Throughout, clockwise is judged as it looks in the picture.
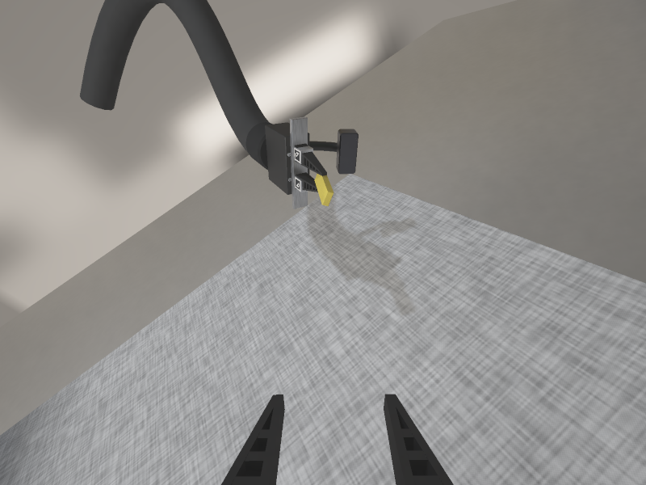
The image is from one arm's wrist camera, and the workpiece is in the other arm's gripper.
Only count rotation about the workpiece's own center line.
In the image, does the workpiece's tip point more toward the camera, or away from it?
toward

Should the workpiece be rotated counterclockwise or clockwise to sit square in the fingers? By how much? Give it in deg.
18° counterclockwise
